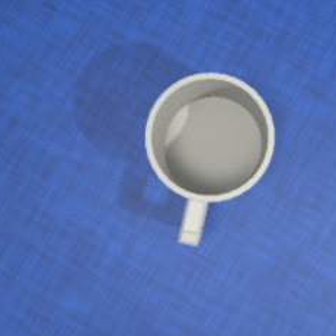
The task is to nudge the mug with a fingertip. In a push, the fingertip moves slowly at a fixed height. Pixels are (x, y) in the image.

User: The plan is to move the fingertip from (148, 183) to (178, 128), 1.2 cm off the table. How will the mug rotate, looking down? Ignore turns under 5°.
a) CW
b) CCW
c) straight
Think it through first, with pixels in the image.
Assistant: In the image, it goes mostly up.
The center of mass is at (210, 150).
The push's line passes left of the center of mass.
Pushing up, left of the center of mass, turns it clockwise.
Answer: a
